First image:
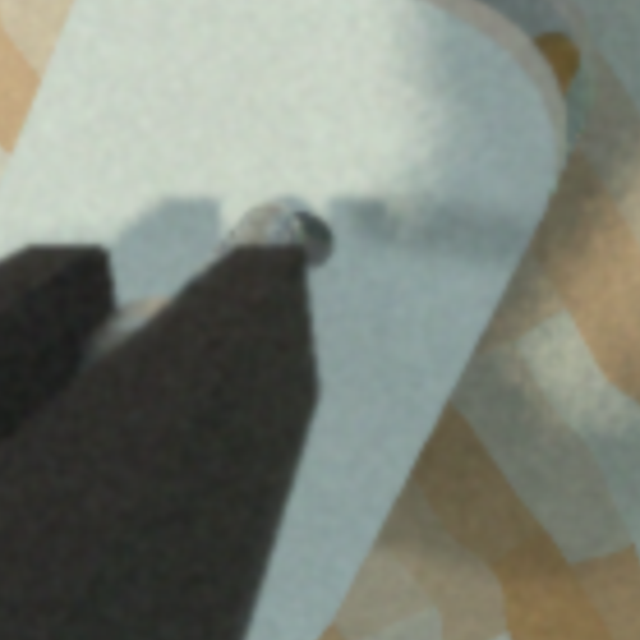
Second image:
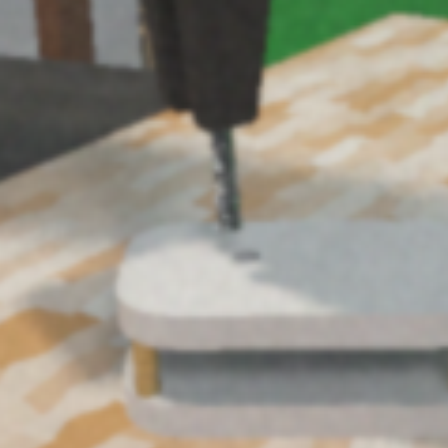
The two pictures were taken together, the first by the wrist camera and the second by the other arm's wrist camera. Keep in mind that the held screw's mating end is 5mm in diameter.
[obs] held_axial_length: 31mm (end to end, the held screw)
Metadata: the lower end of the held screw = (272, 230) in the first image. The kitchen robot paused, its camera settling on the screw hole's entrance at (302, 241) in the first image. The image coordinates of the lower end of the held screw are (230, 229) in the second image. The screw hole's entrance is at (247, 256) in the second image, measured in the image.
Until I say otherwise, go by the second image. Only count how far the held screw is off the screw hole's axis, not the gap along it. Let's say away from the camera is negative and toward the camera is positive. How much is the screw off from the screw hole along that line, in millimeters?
+2 mm
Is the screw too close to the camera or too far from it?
Too close
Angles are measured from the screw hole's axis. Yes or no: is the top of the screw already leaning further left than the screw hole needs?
yes
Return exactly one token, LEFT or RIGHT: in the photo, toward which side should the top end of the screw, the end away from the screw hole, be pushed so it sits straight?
RIGHT
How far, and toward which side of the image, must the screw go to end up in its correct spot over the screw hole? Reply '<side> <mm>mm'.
right 3mm
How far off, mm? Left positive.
3 mm
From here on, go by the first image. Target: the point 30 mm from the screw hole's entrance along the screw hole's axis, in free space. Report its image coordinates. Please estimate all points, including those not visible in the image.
(175, 401)
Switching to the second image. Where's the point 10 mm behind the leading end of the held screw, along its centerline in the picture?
(225, 180)
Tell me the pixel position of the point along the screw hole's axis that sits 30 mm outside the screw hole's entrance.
(243, 108)
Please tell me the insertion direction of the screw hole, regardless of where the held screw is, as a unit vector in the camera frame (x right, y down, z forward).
[0.03, 0.91, 0.41]
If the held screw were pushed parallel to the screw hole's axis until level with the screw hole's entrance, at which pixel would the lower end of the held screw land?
(231, 260)
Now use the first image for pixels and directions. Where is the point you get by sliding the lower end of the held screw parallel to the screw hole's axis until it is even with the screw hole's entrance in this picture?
(296, 203)
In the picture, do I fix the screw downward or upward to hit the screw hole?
Fix it downward in the picture.
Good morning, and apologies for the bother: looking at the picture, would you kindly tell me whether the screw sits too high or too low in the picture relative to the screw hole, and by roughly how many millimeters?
Too high, by 3 mm
